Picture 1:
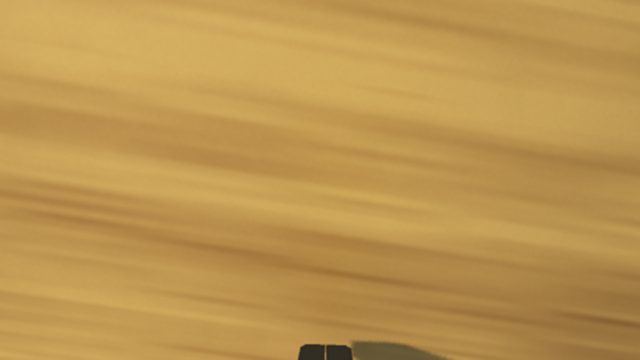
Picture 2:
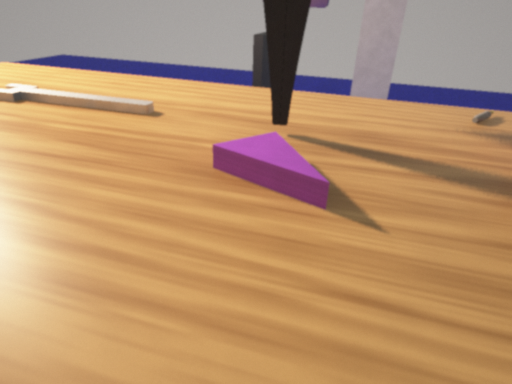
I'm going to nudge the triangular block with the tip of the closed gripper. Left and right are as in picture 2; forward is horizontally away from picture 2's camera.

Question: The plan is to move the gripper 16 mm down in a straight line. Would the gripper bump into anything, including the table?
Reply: Yes.
